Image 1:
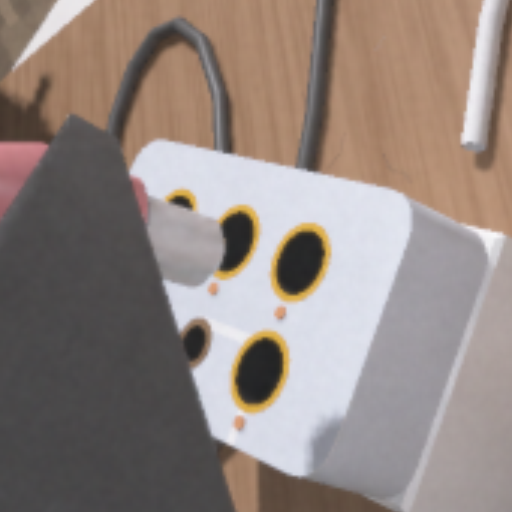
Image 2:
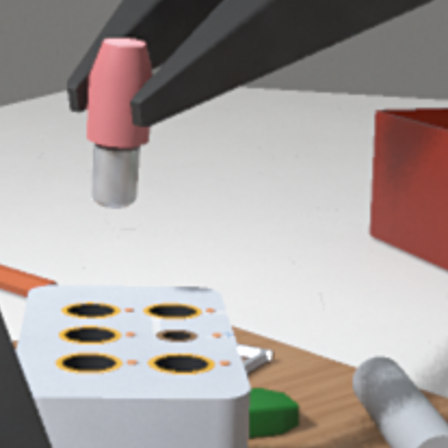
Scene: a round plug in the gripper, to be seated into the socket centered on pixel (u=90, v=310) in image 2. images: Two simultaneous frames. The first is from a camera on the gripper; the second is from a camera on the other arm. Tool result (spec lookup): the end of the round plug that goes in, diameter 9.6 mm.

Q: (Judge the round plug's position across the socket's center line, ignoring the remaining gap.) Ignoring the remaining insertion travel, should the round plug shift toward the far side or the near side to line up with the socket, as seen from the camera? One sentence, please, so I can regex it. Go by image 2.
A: It should shift toward the near side.
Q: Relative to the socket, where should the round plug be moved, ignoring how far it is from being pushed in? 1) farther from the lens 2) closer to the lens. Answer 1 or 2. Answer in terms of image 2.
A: 2
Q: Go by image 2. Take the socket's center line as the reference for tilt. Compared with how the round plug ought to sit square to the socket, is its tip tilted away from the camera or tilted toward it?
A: Away from the camera
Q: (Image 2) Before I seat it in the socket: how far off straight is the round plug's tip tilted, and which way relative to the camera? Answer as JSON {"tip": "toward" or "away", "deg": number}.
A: {"tip": "away", "deg": 5.6}
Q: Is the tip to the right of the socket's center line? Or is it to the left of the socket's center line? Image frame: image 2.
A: Right
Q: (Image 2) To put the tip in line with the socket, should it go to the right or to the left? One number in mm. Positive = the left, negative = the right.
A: 4
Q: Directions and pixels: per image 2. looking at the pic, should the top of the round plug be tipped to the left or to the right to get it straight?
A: left
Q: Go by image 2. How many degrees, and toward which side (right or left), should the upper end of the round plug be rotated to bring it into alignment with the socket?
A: 3.1° to the left
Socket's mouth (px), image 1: (300, 262)
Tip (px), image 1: (209, 255)
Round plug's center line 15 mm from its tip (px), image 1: (111, 223)
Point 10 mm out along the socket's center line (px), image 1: (250, 241)
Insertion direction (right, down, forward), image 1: [0.68, 0.35, 0.64]
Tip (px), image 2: (113, 203)
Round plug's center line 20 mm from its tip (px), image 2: (119, 110)
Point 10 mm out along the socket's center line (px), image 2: (91, 263)
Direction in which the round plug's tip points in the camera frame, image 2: [-0.07, 0.96, 0.28]
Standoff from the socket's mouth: 21 mm
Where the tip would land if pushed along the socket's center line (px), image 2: (111, 301)
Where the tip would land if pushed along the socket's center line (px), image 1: (319, 300)
